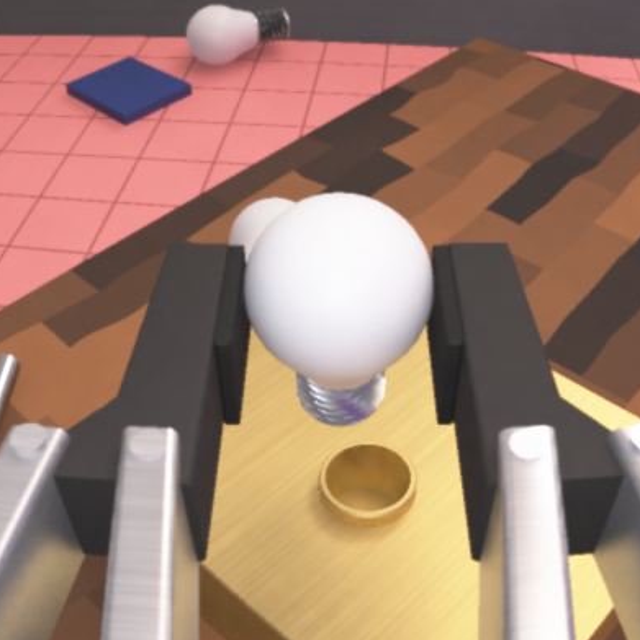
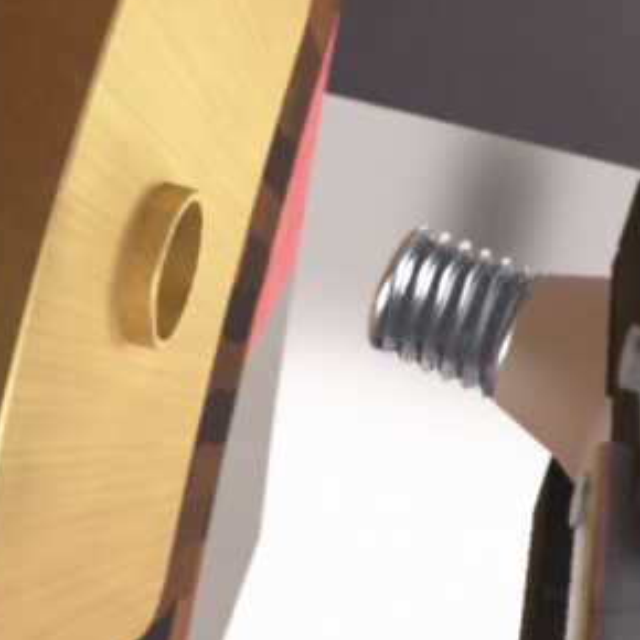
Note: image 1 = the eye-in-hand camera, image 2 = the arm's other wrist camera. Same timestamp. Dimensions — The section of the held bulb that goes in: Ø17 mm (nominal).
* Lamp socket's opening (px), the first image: (368, 476)
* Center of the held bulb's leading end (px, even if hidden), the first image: (340, 390)
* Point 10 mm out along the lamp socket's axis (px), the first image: (369, 448)
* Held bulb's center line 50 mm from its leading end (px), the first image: (337, 233)
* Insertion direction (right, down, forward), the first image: [0.01, 0.84, 0.54]
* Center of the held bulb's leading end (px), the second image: (397, 286)
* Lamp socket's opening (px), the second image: (179, 270)
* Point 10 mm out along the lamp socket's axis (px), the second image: (253, 289)
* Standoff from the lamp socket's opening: 28.0 mm
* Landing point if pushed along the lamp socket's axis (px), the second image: (182, 232)
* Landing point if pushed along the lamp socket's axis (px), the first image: (340, 476)
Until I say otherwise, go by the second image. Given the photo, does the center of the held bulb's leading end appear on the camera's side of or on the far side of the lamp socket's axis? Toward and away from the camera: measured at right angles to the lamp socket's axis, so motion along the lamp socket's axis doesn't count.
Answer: Camera's side
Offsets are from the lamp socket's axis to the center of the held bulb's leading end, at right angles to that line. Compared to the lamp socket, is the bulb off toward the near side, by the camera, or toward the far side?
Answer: Toward the near side, 3.6 mm.
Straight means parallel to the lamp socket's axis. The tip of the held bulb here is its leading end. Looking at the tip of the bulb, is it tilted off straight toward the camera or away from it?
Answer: Away
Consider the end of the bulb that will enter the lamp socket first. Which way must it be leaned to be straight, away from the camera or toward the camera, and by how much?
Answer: Toward the camera, 13°
